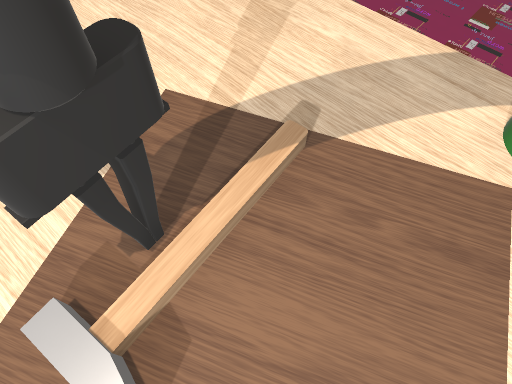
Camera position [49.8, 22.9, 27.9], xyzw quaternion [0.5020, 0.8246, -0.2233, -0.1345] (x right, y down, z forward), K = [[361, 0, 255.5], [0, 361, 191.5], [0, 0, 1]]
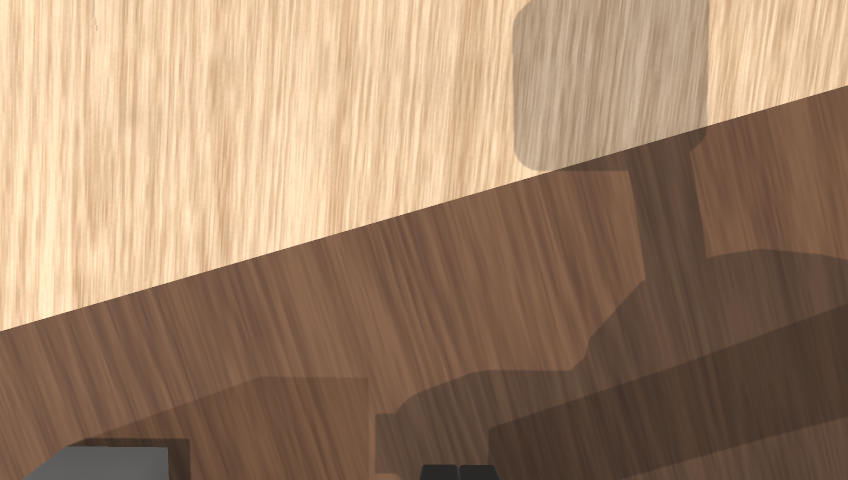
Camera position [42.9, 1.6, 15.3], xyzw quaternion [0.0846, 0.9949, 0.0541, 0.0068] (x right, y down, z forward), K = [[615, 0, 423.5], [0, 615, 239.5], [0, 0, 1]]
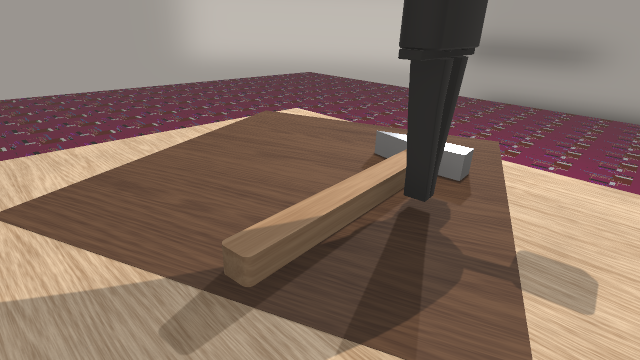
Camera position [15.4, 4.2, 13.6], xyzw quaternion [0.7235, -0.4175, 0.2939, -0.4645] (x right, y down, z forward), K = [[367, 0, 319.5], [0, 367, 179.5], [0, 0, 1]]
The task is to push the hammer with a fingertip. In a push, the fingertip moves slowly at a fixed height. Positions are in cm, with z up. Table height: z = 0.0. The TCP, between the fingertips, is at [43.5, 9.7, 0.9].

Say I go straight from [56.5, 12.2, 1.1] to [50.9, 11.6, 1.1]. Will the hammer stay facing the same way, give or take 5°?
Yes.
